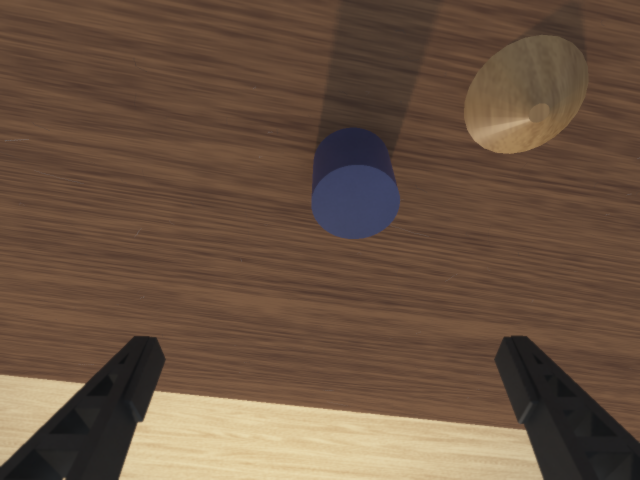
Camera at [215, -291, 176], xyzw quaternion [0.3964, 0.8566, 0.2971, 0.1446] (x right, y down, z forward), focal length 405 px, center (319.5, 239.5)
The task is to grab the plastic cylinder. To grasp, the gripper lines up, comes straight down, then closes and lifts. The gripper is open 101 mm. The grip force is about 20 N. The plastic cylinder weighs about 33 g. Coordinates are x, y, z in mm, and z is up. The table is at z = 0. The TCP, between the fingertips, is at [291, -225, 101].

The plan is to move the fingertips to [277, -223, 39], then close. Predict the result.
The fingers miss it, and close on air.
